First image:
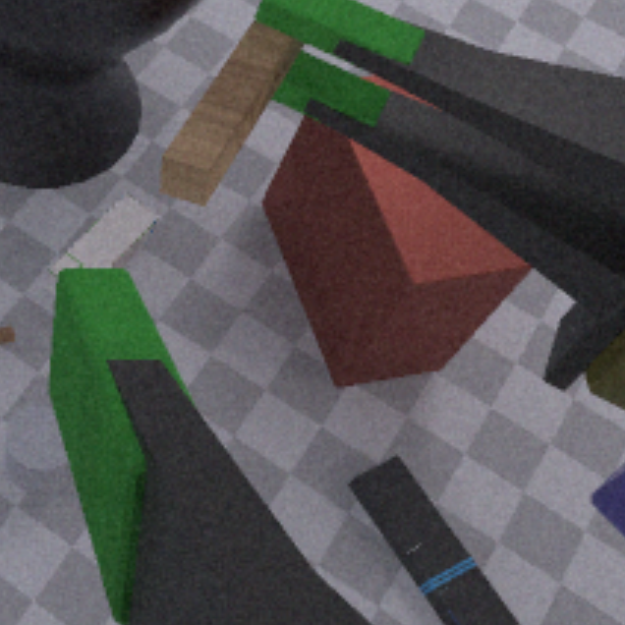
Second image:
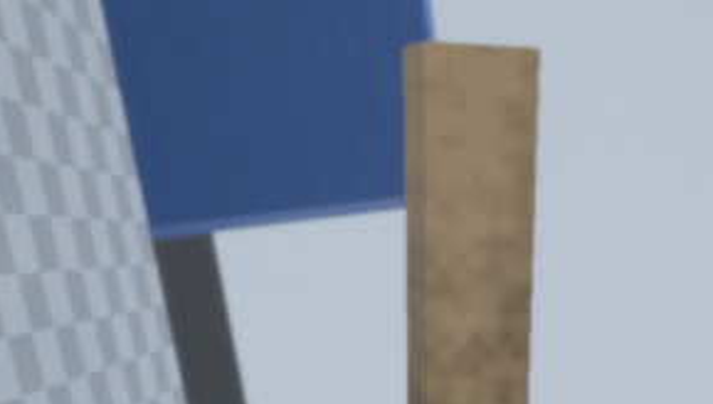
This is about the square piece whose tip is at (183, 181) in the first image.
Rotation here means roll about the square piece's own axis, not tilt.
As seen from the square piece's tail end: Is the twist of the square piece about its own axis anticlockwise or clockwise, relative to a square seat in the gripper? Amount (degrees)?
clockwise, 13 deg
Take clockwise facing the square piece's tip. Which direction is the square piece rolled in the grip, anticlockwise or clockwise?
anticlockwise
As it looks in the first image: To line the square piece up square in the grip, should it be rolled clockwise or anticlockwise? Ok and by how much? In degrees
clockwise, 13 deg
